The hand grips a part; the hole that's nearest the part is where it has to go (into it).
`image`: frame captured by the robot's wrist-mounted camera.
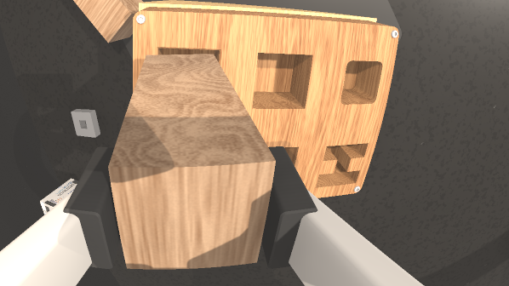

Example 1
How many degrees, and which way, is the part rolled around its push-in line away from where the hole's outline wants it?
3° counterclockwise.
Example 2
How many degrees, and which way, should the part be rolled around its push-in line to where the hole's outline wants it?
3° clockwise.
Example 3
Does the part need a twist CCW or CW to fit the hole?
It needs a 3° twist CW.
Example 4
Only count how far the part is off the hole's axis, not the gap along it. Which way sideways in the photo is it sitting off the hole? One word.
left
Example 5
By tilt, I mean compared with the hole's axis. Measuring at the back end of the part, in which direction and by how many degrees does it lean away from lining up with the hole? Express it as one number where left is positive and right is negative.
-3°
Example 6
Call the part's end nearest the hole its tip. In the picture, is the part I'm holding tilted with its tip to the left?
Yes
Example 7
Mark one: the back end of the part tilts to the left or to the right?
right
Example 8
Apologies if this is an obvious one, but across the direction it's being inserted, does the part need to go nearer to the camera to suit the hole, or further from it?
further
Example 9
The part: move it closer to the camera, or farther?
Farther
